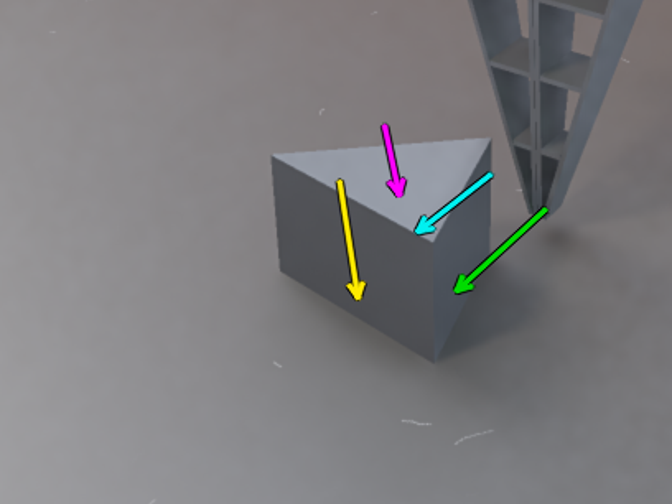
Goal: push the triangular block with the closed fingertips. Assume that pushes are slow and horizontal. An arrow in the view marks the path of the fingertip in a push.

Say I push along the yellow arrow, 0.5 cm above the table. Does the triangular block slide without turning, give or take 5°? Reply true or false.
false
